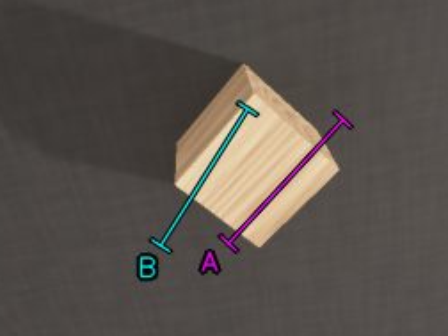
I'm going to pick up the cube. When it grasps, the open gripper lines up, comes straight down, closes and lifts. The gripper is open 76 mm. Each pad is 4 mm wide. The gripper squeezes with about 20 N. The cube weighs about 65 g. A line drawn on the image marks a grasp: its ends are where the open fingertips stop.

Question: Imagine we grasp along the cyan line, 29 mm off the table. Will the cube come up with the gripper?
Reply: No.
